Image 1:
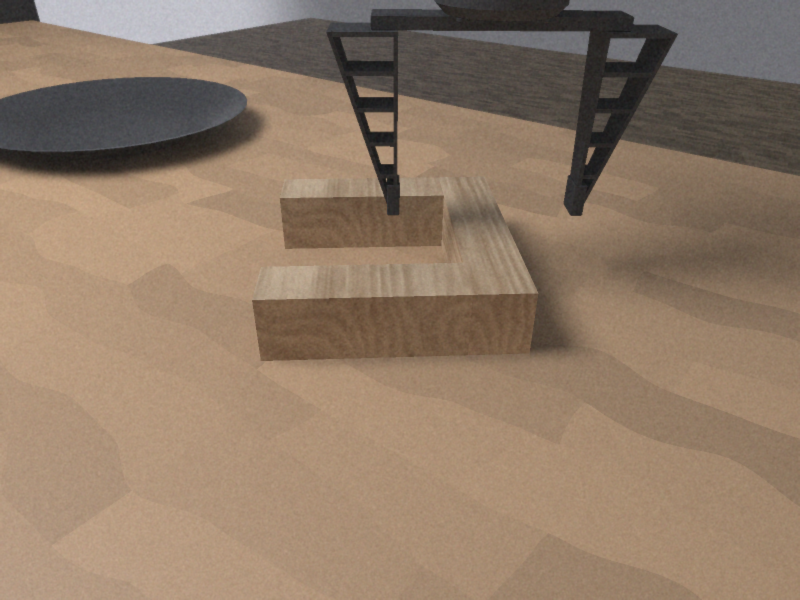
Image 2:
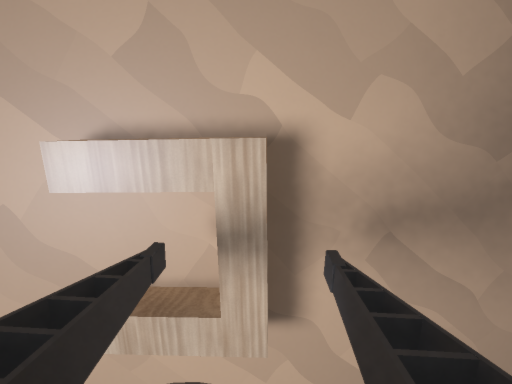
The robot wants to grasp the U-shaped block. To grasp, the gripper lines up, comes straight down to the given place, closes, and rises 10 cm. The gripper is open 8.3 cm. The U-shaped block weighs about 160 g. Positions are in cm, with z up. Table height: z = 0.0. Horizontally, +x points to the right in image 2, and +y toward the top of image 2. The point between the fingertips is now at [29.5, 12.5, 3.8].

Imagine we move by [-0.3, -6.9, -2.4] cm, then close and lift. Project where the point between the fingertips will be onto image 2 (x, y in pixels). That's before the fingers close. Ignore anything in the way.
[243, 336]

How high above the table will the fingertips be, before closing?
1.4 cm

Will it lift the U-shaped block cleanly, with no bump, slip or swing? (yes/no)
no

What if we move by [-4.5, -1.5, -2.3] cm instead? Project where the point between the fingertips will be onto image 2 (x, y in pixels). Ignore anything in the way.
[176, 261]

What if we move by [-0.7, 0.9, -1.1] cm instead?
[232, 234]

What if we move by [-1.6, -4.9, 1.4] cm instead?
[211, 357]

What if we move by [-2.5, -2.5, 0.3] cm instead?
[197, 303]
